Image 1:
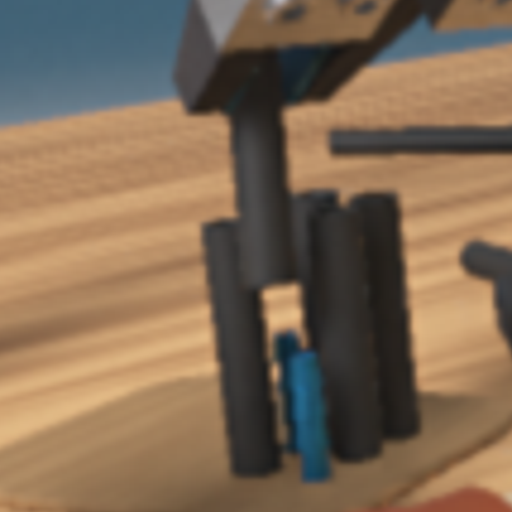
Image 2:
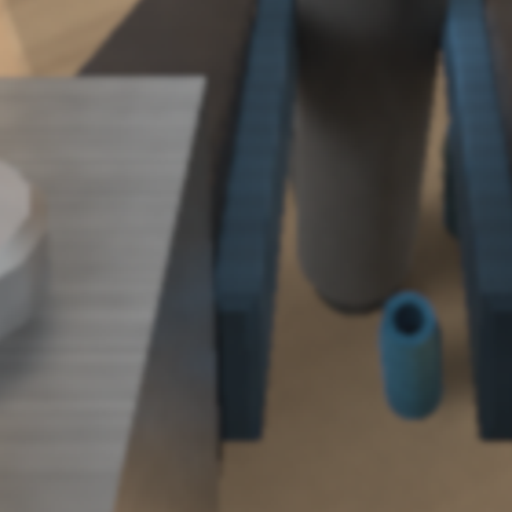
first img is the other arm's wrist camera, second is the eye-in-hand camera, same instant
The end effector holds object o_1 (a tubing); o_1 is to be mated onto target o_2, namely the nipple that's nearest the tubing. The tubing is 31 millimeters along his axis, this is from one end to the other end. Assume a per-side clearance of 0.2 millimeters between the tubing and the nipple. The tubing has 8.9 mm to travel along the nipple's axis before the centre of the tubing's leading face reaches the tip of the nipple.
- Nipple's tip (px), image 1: [303, 355]
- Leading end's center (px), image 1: [270, 285]
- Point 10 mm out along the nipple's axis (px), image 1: [294, 274]
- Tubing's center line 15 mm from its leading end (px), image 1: [259, 157]
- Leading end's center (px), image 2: [355, 248]
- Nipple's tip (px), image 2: [408, 319]
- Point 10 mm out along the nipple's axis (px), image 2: [404, 262]
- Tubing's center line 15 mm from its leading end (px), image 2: [364, 118]
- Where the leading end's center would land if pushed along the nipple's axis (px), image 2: [362, 300]
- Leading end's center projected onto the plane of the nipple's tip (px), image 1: [278, 358]

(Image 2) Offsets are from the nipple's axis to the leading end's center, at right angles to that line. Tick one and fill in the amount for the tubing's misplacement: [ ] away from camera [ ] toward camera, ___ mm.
Away from camera, 1 mm

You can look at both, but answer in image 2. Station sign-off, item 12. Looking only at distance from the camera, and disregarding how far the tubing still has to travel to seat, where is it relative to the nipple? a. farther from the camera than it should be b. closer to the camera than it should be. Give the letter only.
a

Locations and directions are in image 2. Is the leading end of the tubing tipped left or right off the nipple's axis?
Left

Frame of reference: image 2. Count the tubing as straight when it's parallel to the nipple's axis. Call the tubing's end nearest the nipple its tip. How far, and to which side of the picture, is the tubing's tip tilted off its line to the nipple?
5° to the left

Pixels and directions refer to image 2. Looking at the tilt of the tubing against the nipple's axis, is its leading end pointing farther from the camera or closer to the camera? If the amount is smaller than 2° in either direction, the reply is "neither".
Closer

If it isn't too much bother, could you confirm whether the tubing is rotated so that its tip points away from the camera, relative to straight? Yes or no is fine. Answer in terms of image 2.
No
